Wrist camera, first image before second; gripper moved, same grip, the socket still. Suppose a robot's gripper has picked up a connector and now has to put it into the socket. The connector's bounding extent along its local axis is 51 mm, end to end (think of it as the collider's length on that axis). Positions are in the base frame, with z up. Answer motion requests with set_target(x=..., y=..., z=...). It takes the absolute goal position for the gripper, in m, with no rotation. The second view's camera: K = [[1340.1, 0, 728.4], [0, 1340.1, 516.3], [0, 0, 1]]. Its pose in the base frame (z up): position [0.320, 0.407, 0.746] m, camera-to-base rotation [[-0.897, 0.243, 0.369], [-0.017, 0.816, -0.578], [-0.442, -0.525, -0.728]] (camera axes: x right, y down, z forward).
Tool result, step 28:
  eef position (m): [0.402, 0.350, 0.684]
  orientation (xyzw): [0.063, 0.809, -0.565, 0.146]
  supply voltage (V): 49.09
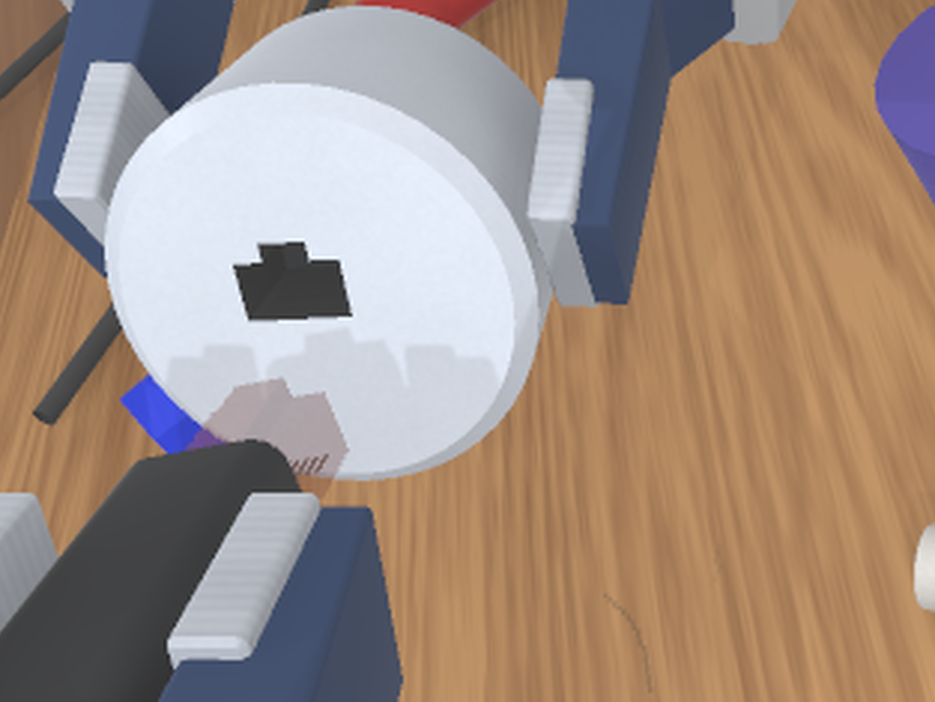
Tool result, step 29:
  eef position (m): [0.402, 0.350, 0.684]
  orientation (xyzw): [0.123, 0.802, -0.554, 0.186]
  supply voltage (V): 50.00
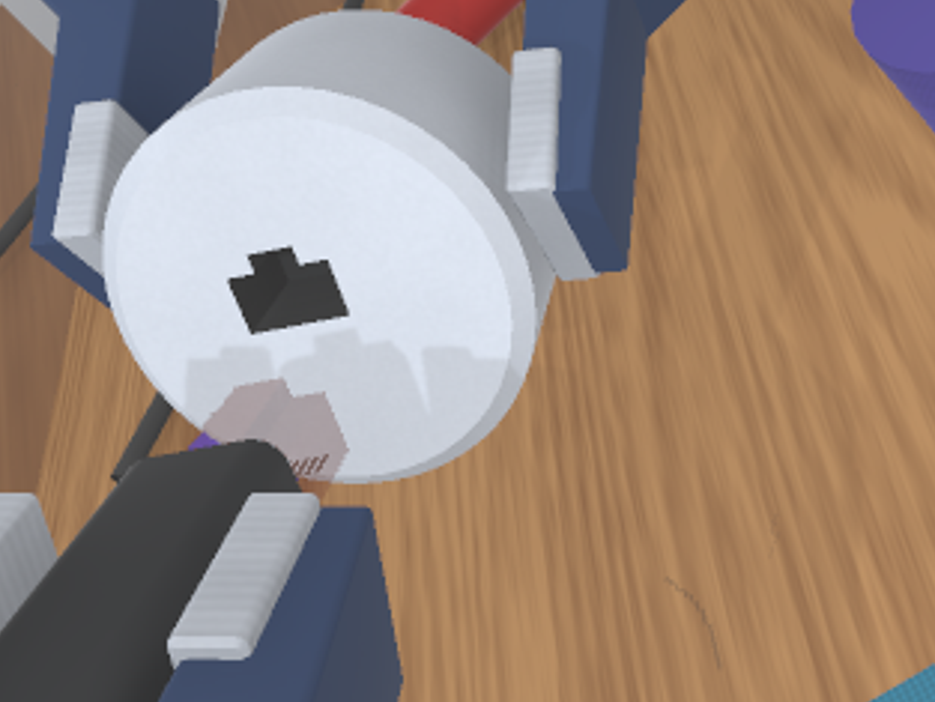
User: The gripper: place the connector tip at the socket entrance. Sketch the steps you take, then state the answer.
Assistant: Now at [0.402, 0.350, 0.684]
Move by [0.007, -0.023, -0.002]
x: 0.402 + 0.007 = 0.409
y: 0.350 - 0.023 = 0.327
z: 0.684 - 0.002 = 0.682
Final answer: set_target(x=0.409, y=0.327, z=0.682)
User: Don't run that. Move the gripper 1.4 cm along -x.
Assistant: set_target(x=0.388, y=0.350, z=0.684)
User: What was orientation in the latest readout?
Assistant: [0.123, 0.802, -0.554, 0.186]
